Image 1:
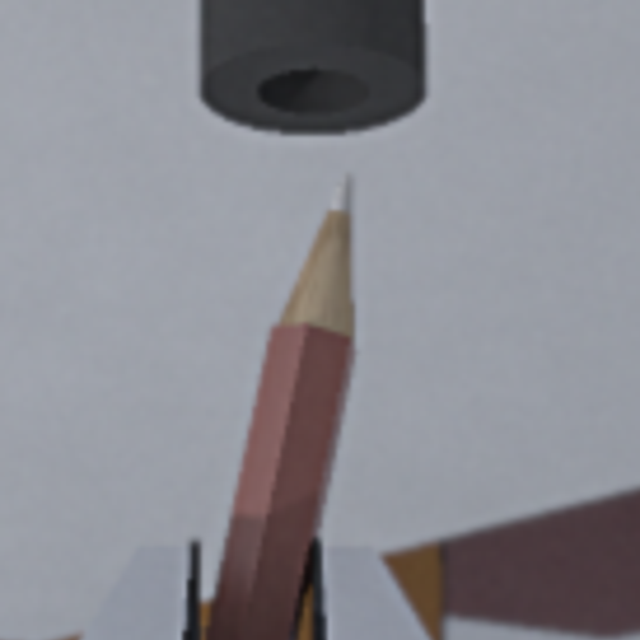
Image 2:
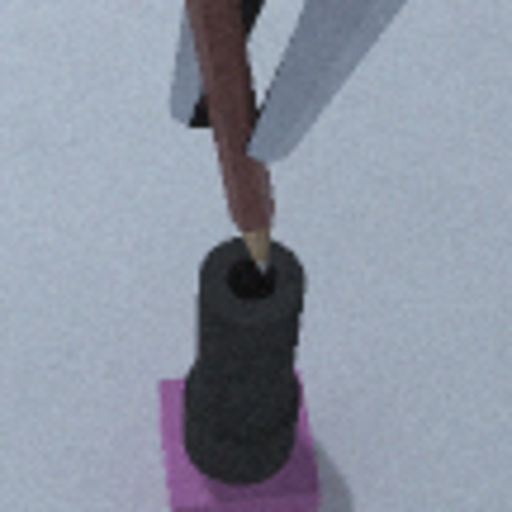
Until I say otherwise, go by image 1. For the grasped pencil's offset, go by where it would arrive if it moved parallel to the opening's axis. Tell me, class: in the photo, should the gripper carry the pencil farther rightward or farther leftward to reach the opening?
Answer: It should carry it farther leftward.
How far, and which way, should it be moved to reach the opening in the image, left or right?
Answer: 2.6 mm left
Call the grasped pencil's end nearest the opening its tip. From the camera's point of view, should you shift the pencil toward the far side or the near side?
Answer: The near side
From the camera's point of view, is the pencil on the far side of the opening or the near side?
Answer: The far side
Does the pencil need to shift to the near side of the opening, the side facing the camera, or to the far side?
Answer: near
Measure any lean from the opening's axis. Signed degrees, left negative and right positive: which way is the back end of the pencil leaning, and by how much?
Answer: -11.4°
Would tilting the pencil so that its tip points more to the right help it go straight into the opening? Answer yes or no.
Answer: no
